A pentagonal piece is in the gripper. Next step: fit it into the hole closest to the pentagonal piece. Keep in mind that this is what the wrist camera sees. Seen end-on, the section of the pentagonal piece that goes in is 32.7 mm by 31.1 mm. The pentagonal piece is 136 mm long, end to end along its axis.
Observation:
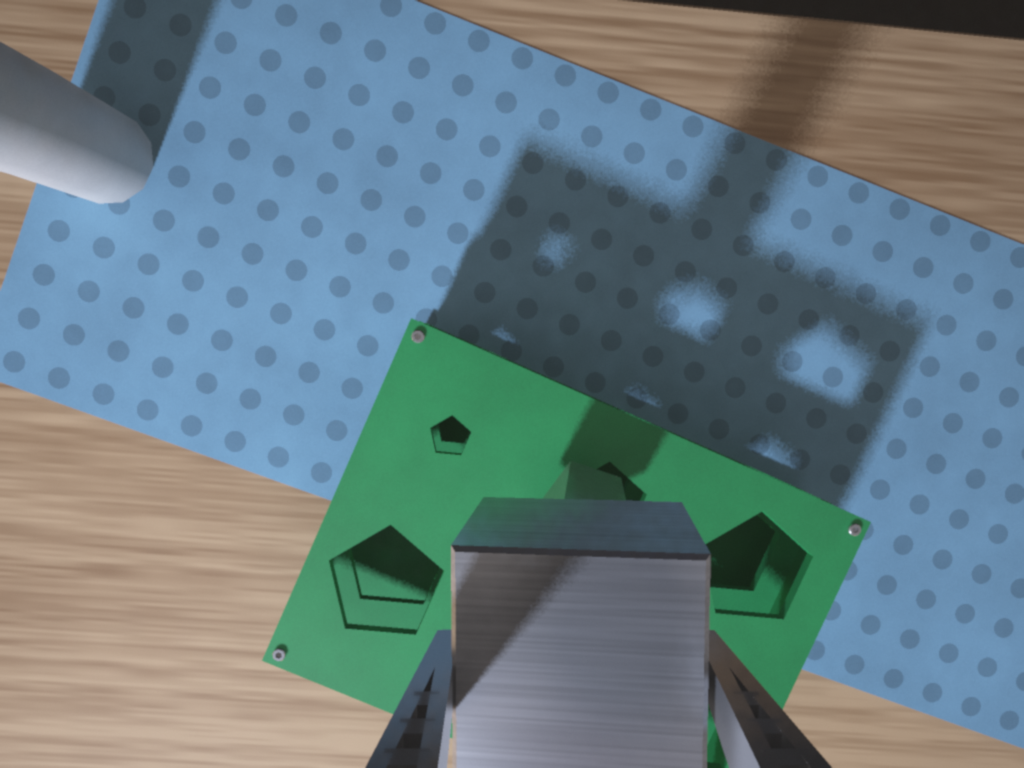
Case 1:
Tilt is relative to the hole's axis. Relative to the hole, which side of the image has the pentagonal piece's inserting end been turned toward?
Right
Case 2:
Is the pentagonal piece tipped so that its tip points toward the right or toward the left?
Its tip points toward the right.
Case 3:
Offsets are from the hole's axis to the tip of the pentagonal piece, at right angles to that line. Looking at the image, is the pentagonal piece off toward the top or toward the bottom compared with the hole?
It's off toward the top of the image.
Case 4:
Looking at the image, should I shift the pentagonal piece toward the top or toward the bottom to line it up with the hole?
Shift it toward the bottom of the image.
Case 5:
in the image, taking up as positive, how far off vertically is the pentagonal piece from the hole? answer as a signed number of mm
+3.5 mm
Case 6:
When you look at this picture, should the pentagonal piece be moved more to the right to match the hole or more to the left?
right
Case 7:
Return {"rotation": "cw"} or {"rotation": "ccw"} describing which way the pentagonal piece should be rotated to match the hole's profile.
{"rotation": "cw"}
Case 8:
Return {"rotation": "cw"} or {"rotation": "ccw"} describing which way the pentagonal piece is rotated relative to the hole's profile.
{"rotation": "ccw"}
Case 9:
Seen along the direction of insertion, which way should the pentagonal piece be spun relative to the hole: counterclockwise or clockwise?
It should be spun clockwise.
